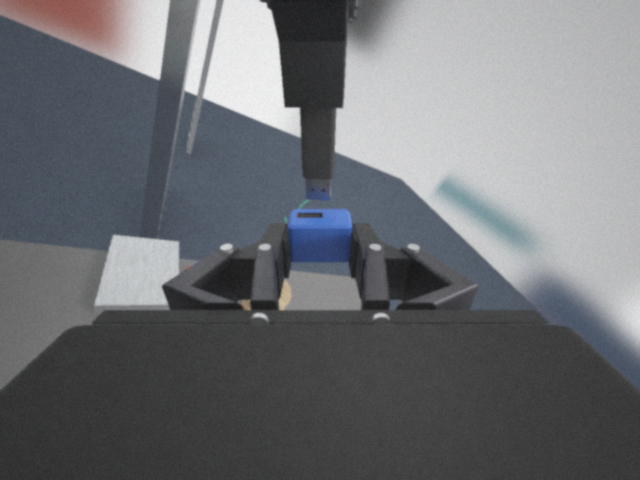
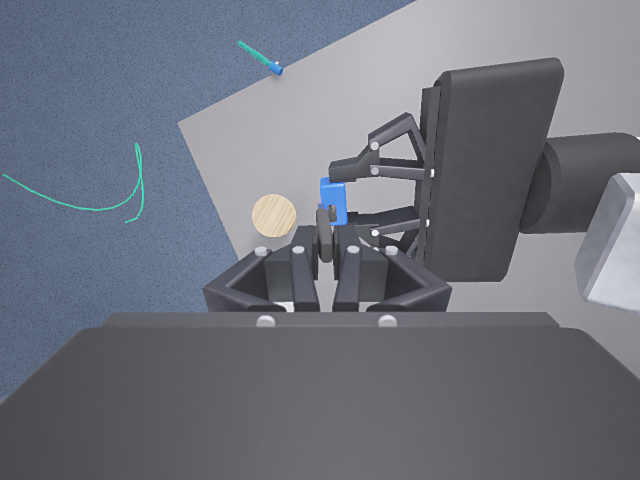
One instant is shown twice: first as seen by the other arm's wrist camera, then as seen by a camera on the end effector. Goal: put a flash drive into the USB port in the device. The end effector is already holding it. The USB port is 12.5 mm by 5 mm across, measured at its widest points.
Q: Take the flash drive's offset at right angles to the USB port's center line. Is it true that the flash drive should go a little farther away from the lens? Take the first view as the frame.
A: No
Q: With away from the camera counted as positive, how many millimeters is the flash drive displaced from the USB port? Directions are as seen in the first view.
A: 7.3 mm
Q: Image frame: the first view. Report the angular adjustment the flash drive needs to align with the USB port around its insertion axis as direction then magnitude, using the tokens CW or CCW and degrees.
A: CCW 5
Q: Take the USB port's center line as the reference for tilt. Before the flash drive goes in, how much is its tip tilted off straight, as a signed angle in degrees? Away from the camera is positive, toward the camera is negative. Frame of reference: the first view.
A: +4°
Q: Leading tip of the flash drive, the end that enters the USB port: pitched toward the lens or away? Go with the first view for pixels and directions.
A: Away
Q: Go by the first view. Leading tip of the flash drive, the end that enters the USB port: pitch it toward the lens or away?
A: Toward the lens
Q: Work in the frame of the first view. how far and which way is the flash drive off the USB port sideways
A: 4.5 mm right
